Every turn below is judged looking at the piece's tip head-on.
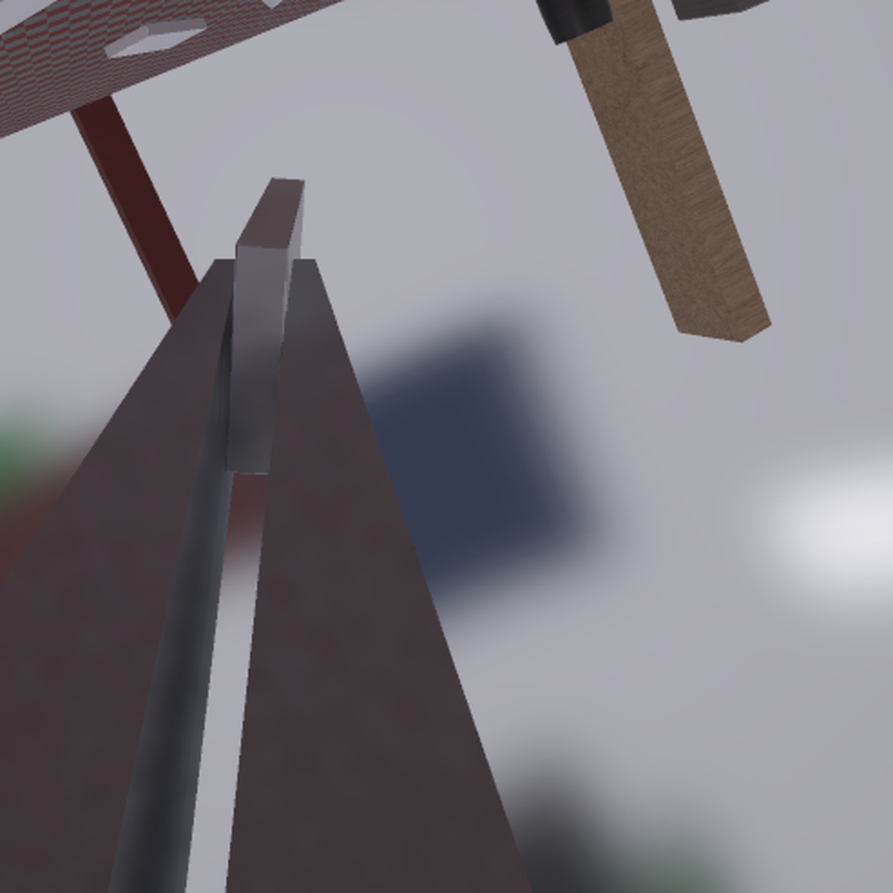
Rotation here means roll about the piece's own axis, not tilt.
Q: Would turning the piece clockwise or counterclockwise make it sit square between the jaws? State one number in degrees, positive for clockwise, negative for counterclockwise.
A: +4
